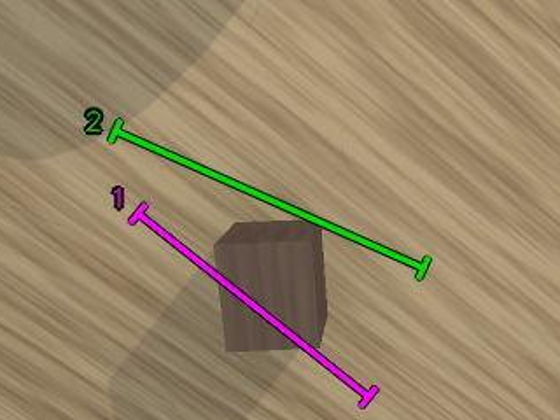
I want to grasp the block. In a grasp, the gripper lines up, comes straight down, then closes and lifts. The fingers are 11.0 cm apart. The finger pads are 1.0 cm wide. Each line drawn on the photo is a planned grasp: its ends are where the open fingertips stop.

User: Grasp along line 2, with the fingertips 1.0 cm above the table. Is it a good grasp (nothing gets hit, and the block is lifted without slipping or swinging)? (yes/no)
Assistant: no
